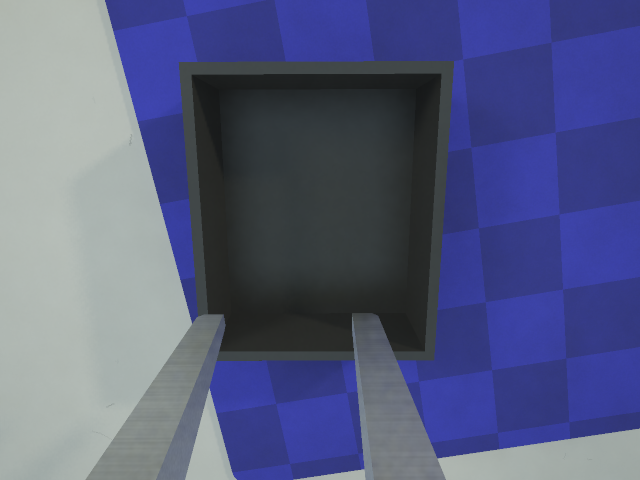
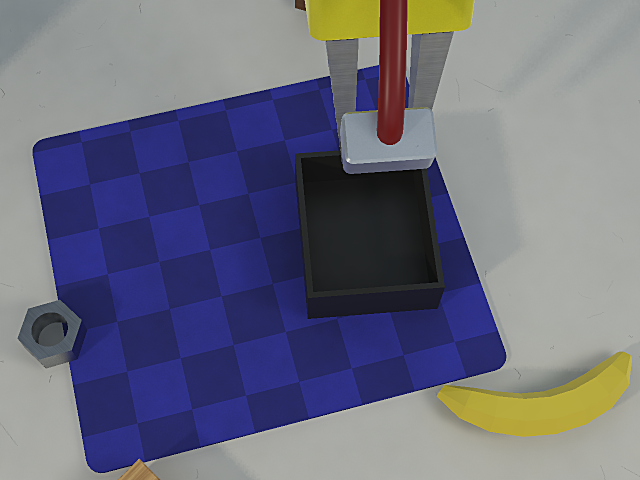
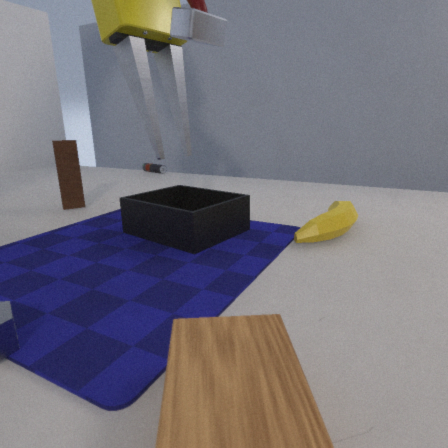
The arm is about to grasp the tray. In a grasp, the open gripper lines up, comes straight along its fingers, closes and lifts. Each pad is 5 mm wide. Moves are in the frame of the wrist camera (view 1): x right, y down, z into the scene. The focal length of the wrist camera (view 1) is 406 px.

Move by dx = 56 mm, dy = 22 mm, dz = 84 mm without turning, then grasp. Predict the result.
The fingers miss it, and close on air.
